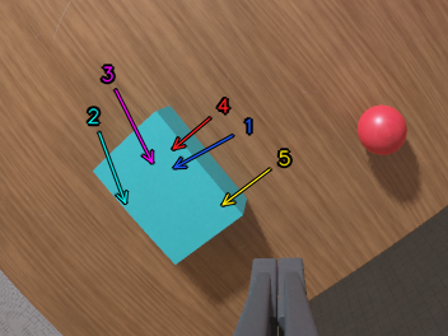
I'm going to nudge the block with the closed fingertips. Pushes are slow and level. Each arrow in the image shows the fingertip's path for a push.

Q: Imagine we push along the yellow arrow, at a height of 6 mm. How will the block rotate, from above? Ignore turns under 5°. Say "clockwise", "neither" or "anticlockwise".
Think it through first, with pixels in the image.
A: The push goes from [269, 169] to [223, 204].
In the image, it goes mostly left.
The center of mass is at [171, 185]. Projected to the push's height, it's at [175, 180].
The push's line passes below the center of mass.
Pushing left, below the center of mass, turns it clockwise.
Answer: clockwise
